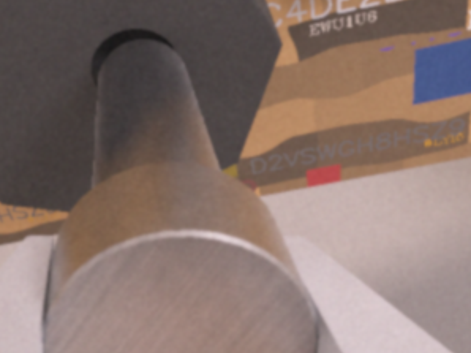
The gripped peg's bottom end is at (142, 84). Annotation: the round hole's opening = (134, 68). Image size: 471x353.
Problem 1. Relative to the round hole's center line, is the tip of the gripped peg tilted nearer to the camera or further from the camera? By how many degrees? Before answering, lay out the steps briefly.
If it were straight, the gripped peg would be seen about 33° from end-on
It's seen about 17° from end-on
Its back end leans 33 - 17 = 16° nearer to the camera, so its tip points further from the camera
Answer: Further, 16°
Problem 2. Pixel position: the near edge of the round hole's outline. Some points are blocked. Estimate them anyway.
(131, 28)
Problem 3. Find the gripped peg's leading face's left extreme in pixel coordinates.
(98, 88)
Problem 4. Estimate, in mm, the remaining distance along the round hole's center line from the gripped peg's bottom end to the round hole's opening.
8.1 mm
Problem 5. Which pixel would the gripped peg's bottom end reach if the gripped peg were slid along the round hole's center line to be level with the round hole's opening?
(141, 68)
